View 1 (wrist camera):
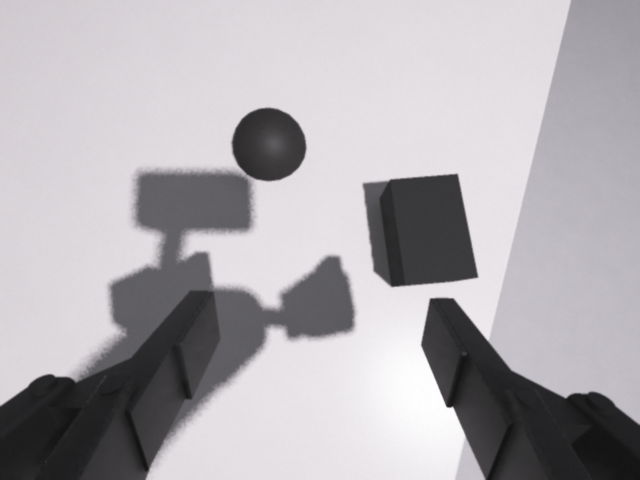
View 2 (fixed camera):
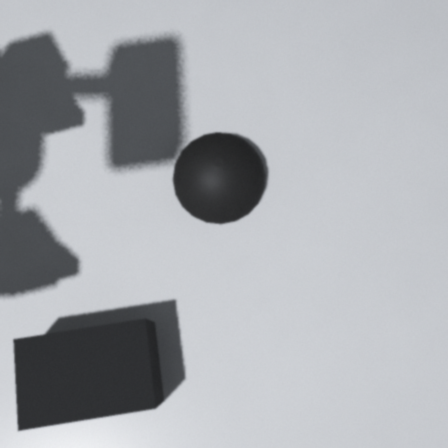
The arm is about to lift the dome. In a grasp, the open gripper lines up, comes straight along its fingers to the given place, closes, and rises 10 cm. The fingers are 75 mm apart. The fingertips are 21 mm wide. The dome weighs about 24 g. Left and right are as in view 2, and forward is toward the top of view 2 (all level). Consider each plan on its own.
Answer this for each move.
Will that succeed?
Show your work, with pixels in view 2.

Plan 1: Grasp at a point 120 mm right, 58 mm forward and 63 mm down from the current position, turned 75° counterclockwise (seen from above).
Open fingertips: (161, 126) and (297, 156)
Their height above the table: 23 mm
Way in: clear.
The fingers overlap it by 12 mm from their tips.
They meet a corner or a slope.
That's too steep for friction to hold.
Answer: No

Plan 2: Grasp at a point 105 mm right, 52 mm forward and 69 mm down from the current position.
Open fingertips: (199, 93) and (203, 222)
Their height above the table: 18 mm
Way in: clear.
The fingers overlap it by 7 mm from their tips.
They meet a corner or a slope.
That's too steep for friction to hold.
Answer: No
